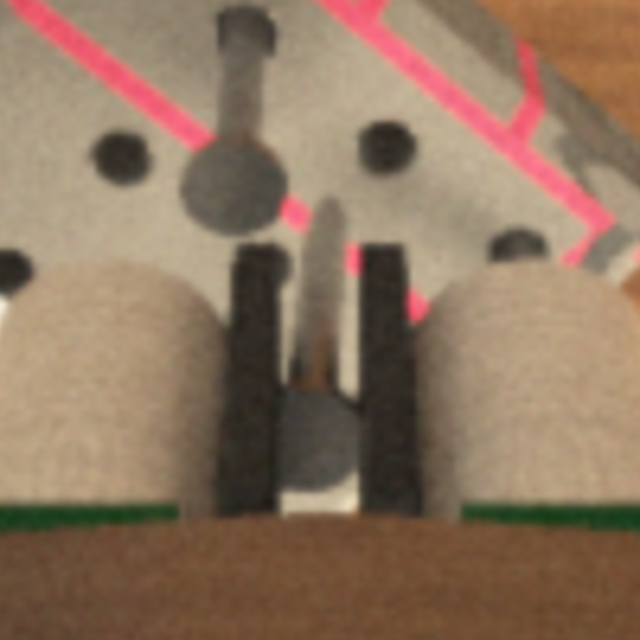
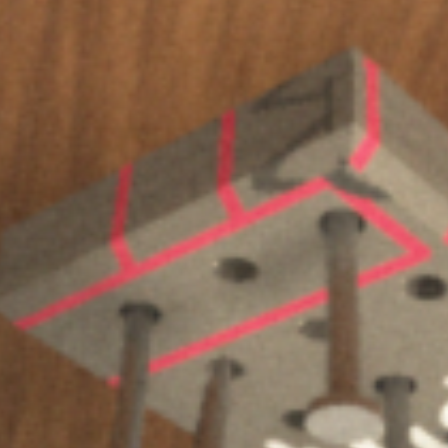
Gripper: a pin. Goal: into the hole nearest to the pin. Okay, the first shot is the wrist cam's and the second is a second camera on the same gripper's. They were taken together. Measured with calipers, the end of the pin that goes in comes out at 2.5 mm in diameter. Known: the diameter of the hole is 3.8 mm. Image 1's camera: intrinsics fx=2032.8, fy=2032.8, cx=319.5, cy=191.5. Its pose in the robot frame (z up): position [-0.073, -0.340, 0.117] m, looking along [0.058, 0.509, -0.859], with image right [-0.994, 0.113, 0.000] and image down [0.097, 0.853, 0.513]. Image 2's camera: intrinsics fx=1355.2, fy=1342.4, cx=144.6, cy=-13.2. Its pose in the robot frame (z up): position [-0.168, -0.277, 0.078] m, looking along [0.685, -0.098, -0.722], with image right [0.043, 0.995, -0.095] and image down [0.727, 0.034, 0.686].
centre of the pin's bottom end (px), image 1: (330, 198)
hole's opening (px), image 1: (386, 148)
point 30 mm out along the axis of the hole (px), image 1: (404, 458)
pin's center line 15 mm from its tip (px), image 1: (318, 319)
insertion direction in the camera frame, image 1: [0.00, -0.51, 0.86]
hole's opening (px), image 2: (236, 271)
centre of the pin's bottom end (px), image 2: (225, 355)
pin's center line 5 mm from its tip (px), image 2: (215, 408)
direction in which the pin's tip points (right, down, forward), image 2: [0.21, -0.70, 0.68]
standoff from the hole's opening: 6 mm
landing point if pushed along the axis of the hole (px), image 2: (229, 293)
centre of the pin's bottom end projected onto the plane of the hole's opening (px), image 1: (330, 145)
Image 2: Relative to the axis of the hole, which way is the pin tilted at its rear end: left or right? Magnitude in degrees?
left, 7 degrees
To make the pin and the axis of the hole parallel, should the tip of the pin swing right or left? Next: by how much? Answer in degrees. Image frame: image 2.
left, 7 degrees
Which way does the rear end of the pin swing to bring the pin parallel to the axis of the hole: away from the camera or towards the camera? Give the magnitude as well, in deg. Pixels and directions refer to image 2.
towards, 2 degrees
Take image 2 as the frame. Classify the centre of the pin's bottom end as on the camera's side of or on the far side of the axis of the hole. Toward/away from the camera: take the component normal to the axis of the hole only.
far side
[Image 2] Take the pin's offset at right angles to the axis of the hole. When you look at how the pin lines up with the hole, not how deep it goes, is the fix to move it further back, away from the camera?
No
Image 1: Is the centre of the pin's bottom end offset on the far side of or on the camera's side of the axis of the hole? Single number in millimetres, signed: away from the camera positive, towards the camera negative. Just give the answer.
0
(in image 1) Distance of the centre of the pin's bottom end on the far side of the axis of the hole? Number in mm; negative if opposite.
0
